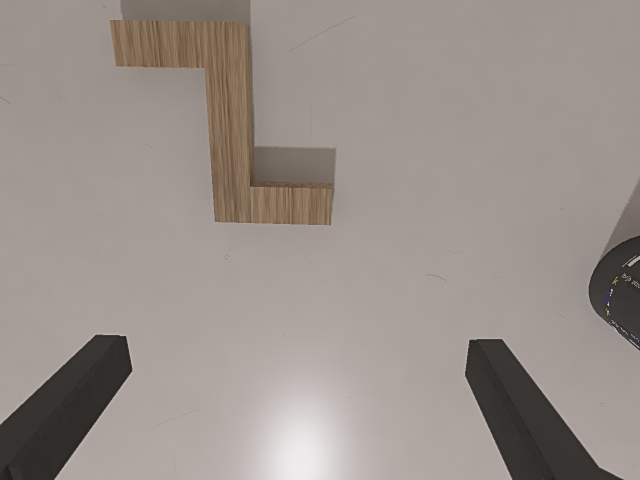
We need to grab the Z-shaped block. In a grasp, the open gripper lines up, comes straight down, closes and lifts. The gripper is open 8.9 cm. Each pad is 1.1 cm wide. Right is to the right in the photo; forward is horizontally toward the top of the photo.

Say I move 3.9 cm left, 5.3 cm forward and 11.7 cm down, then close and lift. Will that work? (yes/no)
yes

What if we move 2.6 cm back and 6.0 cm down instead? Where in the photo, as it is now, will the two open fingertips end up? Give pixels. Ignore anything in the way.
(204, 321) and (416, 323)
